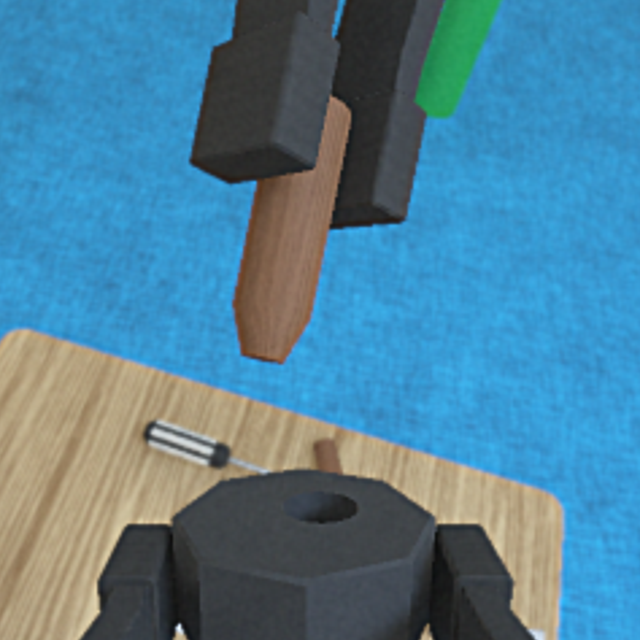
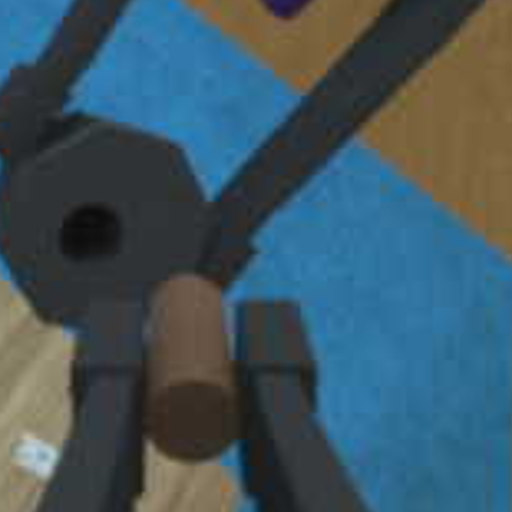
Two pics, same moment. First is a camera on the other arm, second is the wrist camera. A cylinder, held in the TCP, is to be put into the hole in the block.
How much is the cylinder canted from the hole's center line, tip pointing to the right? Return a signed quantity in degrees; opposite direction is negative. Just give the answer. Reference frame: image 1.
-11
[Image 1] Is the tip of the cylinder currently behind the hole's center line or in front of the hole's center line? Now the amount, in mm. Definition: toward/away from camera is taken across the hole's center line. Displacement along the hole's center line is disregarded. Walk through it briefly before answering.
Image 1: tip at (262, 359), hole at (320, 506)
Image 2: tip at (186, 291), hole at (92, 236)
Let g be the gap along the axis, d the offset away from image 1's camera, and s the offset to the right in image 1
s ≈ -10.3 mm
In image 1 it looks 24.6 mm out along the axis: 0.91 g + 0.41 d + 0.02 s = 24.6
In image 2 it looks -3.9 mm across the axis (down is positive): 1.0 d + 0.06 s = -3.9
Solving: g = 28.7 mm, d = -3.3 mm
So: In front, 3.3 mm
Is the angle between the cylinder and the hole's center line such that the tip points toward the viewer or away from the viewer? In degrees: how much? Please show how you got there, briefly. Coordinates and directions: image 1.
If it were straight, the cylinder would be seen about 78° from end-on
It's seen about 96° from end-on
Its rear end leans 96 - 78 = 18° away from the viewer, so its tip points toward the viewer
So: Toward, 18°
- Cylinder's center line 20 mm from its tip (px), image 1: (285, 243)
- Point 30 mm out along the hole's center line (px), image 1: (322, 347)
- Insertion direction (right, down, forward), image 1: [0.00, 0.95, 0.31]
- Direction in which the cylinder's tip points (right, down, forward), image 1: [-0.20, 0.98, -0.02]
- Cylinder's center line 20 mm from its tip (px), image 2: (189, 343)
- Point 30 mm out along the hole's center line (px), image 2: (138, 277)
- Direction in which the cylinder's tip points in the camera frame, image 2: [0.00, -0.33, 0.94]
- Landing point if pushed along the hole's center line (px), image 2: (137, 251)
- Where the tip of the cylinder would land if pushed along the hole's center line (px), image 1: (263, 514)
